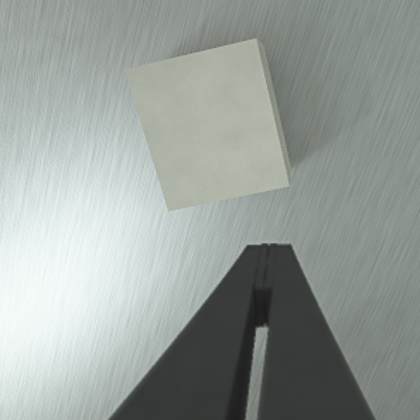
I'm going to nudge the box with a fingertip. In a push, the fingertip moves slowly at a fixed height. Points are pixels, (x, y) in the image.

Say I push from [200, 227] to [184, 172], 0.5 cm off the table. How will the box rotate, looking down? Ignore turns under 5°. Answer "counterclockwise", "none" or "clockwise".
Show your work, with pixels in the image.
In the image, it goes mostly up.
The center of mass is at [217, 125]. Projected to the push's height, it's at [223, 121].
The push's line passes left of the center of mass.
Pushing up, left of the center of mass, turns it clockwise.
Answer: clockwise
